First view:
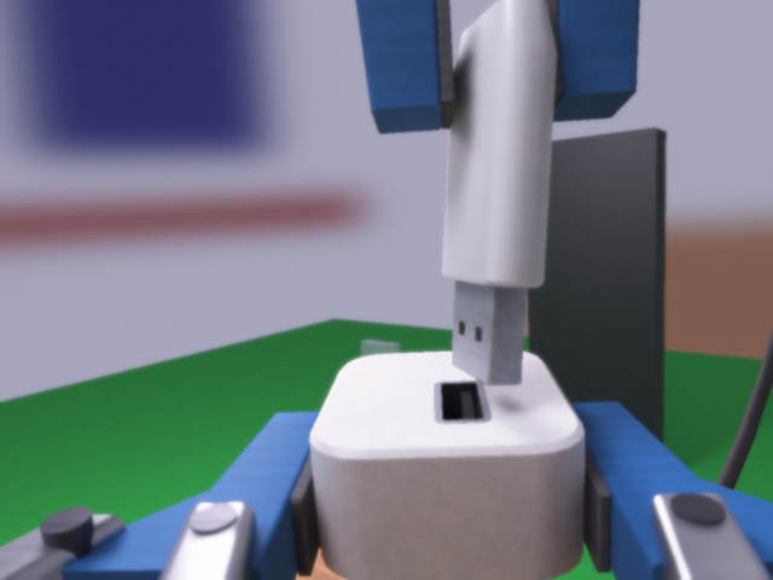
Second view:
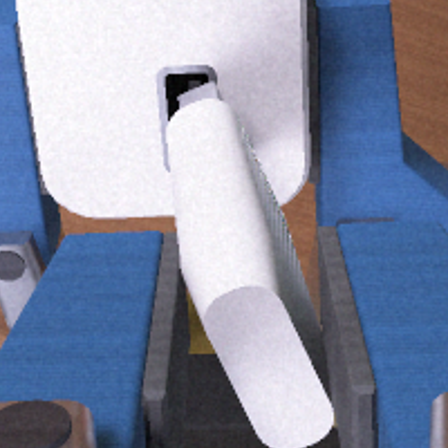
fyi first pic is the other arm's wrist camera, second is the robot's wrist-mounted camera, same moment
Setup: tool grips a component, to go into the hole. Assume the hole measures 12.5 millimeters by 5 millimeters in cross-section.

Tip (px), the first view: (483, 374)
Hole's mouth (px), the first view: (460, 400)
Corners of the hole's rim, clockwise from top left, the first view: (440, 383), (476, 382), (484, 419), (442, 421)
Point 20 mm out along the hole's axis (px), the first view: (454, 247)
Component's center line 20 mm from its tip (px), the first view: (491, 219)
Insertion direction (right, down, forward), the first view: [0.06, 0.98, 0.19]
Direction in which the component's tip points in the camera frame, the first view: [-0.04, 1.00, 0.08]
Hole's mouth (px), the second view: (189, 120)
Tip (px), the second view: (216, 132)
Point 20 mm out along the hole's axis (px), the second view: (185, 221)
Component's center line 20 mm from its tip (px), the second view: (235, 214)
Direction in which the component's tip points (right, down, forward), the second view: [-0.03, -0.29, 0.96]
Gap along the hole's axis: 3.3 mm
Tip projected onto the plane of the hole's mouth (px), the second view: (216, 118)
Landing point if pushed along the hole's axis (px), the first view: (484, 398)

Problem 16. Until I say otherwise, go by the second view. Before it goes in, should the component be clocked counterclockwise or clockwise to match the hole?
clockwise

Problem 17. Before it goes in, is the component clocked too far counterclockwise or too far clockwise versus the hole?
counterclockwise

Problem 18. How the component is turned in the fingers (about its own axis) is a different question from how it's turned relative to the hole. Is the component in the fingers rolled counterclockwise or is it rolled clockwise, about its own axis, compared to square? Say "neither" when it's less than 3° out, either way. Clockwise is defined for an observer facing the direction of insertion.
Counterclockwise

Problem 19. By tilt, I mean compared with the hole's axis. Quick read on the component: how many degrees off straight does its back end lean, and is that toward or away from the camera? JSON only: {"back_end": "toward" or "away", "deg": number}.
{"back_end": "toward", "deg": 7.6}

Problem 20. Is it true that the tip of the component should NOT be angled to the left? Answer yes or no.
yes

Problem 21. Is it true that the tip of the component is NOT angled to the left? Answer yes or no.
no

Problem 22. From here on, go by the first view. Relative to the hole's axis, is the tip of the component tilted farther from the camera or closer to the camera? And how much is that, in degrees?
7.5° closer
